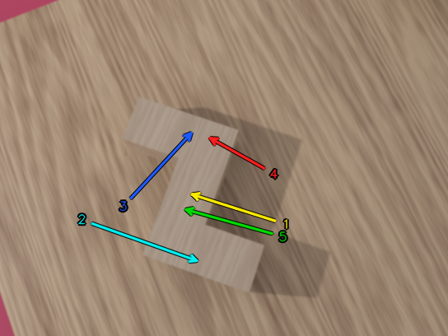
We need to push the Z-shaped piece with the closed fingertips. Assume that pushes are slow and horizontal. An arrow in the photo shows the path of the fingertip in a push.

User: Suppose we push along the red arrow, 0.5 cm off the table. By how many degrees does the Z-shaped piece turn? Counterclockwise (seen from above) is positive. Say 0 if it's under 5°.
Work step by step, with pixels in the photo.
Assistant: The push goes from (263, 168) to (210, 138).
In the photo, it goes mostly left.
The center of mass is at (192, 194).
The push's line passes above the center of mass.
Pushing left, above the center of mass, turns it counterclockwise.
Answer: 19
